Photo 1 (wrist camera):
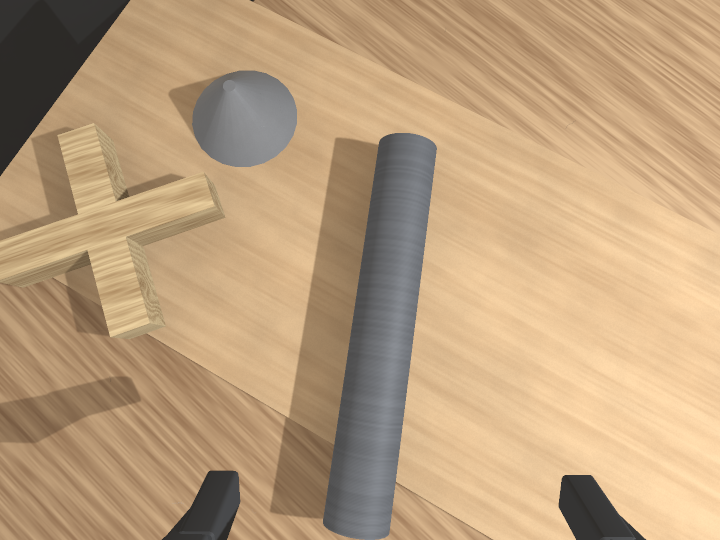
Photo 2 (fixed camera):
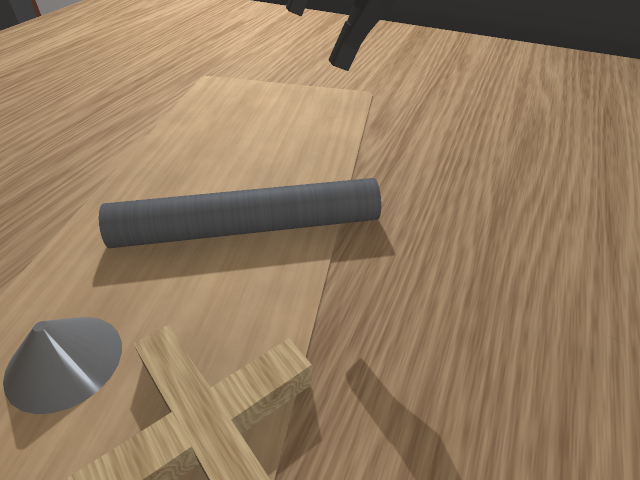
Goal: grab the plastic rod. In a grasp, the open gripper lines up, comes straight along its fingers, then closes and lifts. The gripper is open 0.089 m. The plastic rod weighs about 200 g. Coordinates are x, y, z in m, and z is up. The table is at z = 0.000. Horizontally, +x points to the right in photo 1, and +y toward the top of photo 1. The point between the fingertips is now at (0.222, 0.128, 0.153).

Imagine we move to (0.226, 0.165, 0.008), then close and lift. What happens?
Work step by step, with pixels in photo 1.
Open fingertips: (313, 357) and (464, 358)
Their height above the table: 0.008 m
Way in: clear.
The fingers overlap it by 0.033 m from their tips.
Width at the pads: 0.037 m
Once gripped, the pads press on it about 5° from head-on.
Weight: about 200 g
Center of mass: (383, 322)
The pads can hold that.
Answer: It's held firmly, and lifts cleanly.

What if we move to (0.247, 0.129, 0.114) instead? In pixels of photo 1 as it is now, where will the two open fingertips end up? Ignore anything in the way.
(337, 457) and (587, 460)

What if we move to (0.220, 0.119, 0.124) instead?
(255, 495) and (523, 499)

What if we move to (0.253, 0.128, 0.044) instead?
(358, 432) and (536, 434)
